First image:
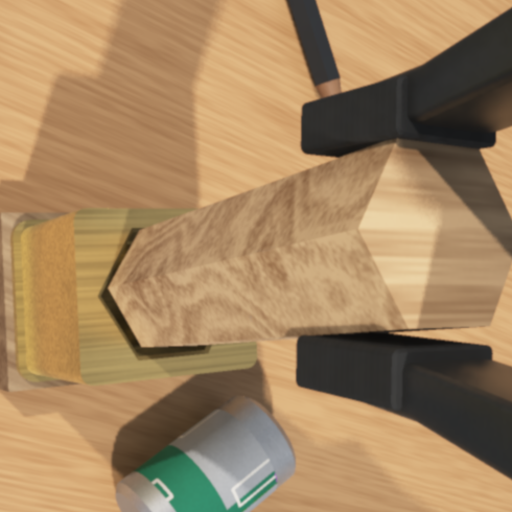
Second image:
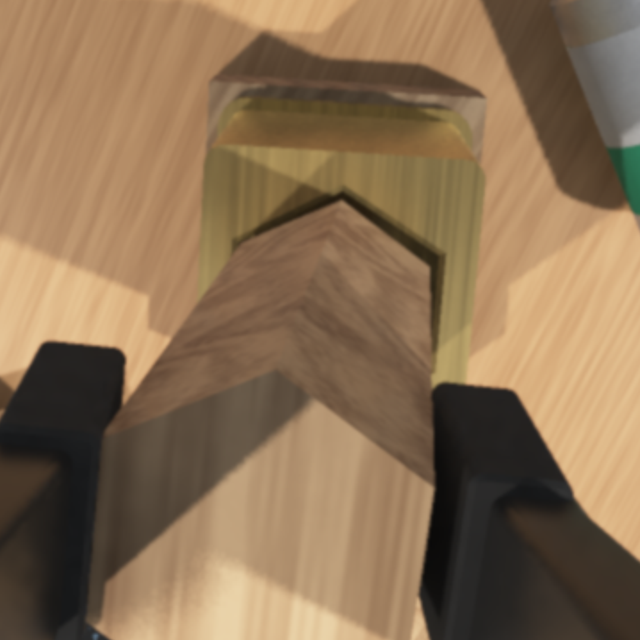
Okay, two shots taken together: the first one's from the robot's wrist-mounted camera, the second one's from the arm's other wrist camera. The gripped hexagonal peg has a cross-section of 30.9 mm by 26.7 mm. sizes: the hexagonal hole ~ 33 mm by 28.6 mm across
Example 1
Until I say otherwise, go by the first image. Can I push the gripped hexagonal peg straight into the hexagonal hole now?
No. Swing the gripped hexagonal peg's tail end 3.0° down in the image, pivoting on its tip. Twist it 3.1° counterclockwise, as seen from its tail end. Shift the gripped hexagonal peg 0.9 mm down in the image. Then guide it straight in.
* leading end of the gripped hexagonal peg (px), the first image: [172, 288]
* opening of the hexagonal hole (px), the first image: [170, 292]
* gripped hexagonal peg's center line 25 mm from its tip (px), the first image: [221, 278]
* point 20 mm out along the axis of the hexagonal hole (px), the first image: [207, 289]
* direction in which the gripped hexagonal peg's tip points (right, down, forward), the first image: [-0.56, 0.12, 0.82]
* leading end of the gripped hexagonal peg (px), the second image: [328, 307]
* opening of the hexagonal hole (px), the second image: [334, 306]
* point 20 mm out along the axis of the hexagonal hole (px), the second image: [333, 342]
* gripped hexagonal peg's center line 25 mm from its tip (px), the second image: [315, 349]
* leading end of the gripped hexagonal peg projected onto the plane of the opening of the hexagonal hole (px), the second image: [328, 306]
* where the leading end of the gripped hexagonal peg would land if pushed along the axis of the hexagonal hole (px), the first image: [170, 288]
